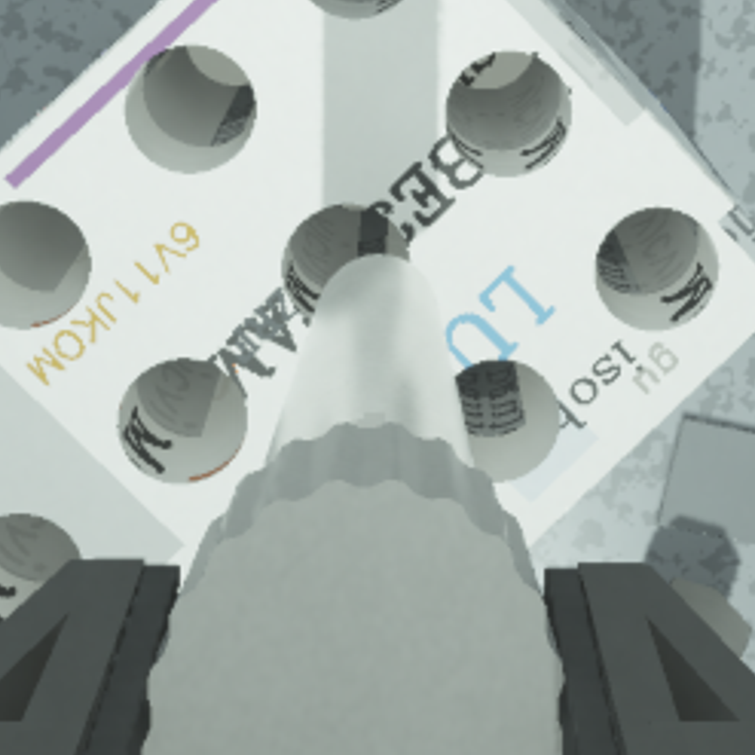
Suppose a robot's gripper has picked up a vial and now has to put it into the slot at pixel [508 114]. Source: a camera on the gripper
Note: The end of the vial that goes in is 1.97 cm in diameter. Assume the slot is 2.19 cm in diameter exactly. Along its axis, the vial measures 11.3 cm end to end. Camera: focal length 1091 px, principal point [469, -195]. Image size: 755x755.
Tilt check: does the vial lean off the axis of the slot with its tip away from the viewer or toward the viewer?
away

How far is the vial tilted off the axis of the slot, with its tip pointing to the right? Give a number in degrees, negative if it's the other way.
-2.2
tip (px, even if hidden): [377, 319]
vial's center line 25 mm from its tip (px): [375, 357]
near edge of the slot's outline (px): [502, 50]

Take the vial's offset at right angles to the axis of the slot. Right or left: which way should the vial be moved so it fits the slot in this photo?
right

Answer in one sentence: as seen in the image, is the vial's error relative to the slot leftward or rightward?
Its error is leftward.
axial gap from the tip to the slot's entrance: 12 mm
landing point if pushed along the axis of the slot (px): [379, 282]
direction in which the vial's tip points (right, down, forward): [-0.07, 0.25, 0.97]

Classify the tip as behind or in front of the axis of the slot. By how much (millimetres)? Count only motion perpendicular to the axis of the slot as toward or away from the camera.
26 mm behind

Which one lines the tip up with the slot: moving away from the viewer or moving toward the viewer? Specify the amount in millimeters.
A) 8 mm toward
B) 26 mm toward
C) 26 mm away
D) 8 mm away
B
